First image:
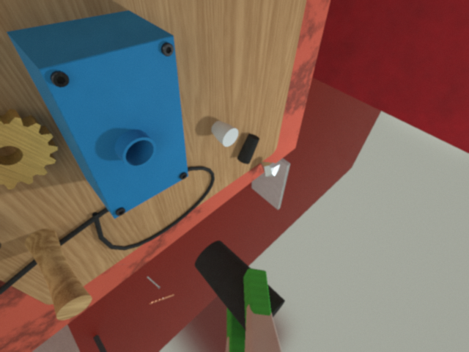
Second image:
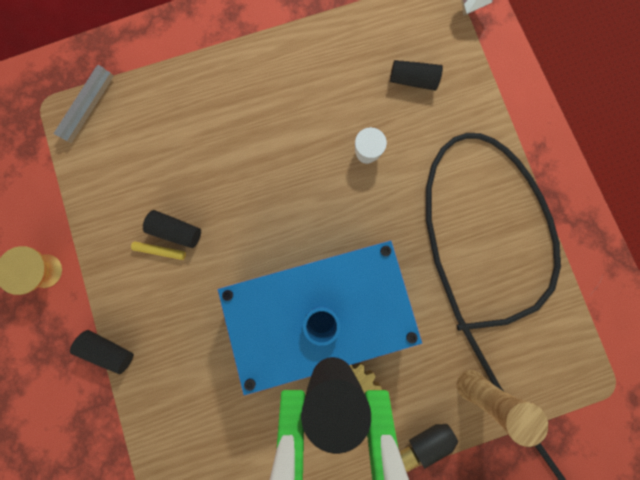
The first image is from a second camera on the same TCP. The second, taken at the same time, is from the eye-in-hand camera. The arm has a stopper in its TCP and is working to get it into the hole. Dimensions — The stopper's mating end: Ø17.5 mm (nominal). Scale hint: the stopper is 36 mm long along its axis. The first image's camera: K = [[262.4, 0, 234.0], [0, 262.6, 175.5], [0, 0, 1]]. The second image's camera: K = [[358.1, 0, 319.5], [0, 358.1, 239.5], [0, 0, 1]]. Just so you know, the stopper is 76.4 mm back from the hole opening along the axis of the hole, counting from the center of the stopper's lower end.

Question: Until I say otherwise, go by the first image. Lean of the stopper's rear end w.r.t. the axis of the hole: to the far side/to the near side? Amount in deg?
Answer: 0.3° to the near side
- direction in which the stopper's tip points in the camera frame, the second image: [0.01, 0.12, 0.99]
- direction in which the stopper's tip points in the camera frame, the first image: [-0.69, -0.56, 0.46]
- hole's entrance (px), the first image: [140, 153]
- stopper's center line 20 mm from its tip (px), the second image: [334, 396]
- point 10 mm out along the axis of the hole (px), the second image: [321, 329]
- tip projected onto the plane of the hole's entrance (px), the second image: [327, 342]
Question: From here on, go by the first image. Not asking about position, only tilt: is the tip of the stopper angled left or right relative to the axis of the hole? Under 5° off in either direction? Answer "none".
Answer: none
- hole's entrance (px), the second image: [321, 326]
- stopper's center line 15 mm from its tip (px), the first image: [231, 278]
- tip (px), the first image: [208, 254]
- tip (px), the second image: [332, 379]
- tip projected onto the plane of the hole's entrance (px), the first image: [125, 161]
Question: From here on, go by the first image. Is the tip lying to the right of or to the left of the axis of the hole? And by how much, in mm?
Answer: 9.2 mm left
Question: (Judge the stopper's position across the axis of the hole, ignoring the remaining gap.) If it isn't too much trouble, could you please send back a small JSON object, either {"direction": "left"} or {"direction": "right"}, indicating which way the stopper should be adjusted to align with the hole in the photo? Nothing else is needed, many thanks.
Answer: {"direction": "right"}
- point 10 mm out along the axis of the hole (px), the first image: [149, 162]
